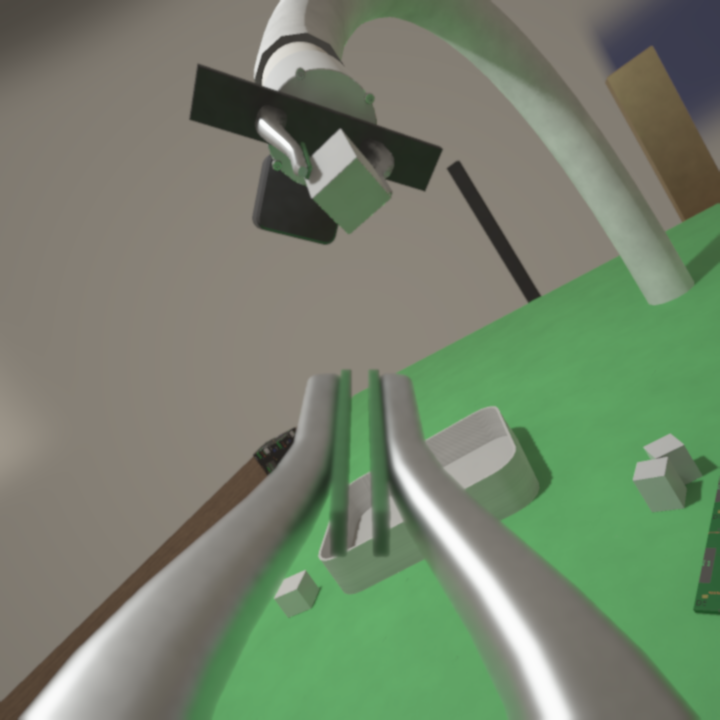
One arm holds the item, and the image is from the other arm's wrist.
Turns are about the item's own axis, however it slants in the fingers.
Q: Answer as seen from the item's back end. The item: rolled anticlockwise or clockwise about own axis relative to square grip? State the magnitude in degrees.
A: Anticlockwise, 30 degrees
